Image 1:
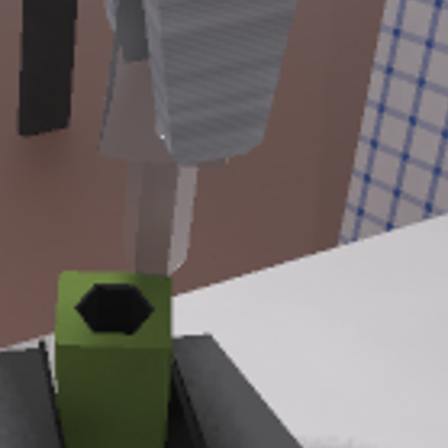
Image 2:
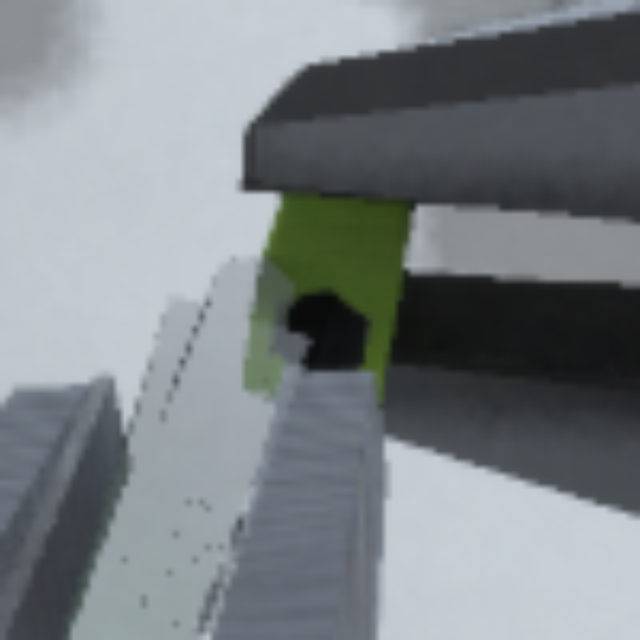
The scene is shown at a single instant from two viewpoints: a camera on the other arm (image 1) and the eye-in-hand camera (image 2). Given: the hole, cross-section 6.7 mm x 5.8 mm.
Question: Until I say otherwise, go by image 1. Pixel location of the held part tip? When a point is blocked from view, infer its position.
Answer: (153, 261)
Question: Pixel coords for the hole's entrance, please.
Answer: (114, 308)
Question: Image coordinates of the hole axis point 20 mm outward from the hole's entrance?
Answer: (118, 135)
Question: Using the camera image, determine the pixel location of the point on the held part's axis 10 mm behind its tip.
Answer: (161, 178)
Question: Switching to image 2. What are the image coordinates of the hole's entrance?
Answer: (320, 335)
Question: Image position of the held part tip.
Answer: (255, 288)
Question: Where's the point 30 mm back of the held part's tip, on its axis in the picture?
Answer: (170, 522)
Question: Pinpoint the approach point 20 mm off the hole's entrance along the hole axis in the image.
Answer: (280, 491)
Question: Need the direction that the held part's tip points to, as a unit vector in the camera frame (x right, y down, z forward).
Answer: [0.00, -0.41, 0.91]
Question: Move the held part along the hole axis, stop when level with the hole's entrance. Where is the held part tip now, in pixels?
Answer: (258, 277)
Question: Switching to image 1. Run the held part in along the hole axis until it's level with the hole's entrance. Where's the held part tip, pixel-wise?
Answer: (152, 274)
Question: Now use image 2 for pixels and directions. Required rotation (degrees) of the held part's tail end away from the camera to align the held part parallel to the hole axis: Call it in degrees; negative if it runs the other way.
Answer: 2
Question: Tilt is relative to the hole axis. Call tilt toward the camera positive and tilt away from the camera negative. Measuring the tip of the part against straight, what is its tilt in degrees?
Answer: -2°
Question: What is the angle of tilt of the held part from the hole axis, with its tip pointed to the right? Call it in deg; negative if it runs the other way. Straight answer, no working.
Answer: 0
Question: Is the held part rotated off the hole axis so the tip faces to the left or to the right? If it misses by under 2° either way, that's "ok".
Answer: ok
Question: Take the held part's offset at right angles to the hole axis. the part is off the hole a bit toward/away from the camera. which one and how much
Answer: toward, 3 mm
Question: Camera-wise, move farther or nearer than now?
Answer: Farther
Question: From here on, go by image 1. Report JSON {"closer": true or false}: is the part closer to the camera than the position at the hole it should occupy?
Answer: {"closer": false}
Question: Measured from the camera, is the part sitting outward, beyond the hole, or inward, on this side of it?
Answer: Outward
